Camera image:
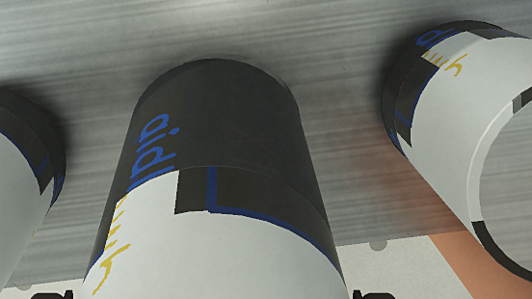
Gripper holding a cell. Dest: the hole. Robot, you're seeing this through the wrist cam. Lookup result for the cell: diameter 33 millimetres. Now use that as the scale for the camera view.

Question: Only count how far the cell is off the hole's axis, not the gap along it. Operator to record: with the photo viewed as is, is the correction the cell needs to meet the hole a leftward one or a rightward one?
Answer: Rightward
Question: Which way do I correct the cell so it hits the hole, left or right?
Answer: right
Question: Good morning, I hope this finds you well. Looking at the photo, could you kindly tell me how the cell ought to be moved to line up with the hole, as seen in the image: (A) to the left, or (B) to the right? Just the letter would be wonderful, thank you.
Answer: B
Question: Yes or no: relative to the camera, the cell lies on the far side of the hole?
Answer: No
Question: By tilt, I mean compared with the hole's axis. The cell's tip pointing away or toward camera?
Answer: toward
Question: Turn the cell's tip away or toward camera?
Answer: away
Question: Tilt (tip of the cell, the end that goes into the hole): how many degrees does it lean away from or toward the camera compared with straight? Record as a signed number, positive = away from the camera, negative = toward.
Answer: -11°
